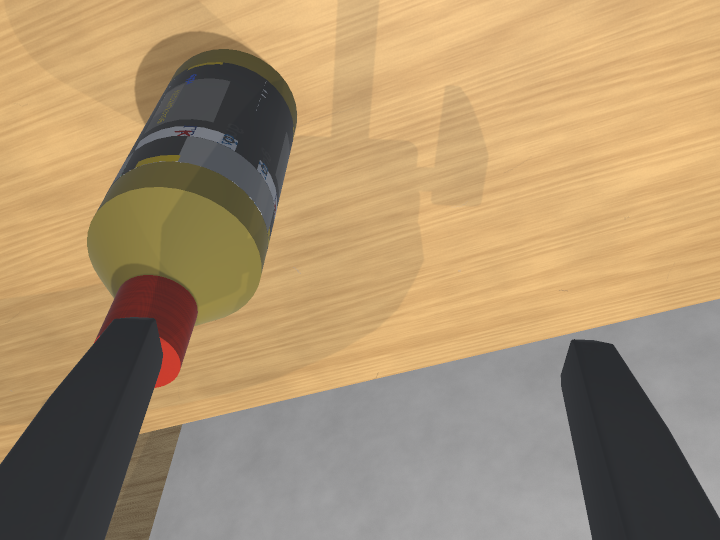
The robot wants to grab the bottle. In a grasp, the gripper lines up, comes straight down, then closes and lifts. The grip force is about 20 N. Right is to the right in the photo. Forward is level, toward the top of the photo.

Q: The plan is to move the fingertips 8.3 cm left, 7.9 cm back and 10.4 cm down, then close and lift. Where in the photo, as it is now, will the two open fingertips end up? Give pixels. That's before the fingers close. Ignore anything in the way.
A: (38, 278) and (226, 288)

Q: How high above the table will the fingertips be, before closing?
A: 13.9 cm

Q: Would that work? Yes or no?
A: Yes

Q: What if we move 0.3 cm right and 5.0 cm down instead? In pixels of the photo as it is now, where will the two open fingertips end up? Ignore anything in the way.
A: (234, 172) and (540, 186)

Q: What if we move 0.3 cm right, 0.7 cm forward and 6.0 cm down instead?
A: (238, 121) and (538, 134)

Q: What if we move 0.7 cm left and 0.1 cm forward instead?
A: (115, 331) and (522, 351)

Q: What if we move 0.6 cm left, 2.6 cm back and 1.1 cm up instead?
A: (135, 489) and (515, 510)

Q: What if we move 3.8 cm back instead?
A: (194, 477) and (529, 496)

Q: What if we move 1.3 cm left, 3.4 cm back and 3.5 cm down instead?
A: (169, 331) and (454, 345)
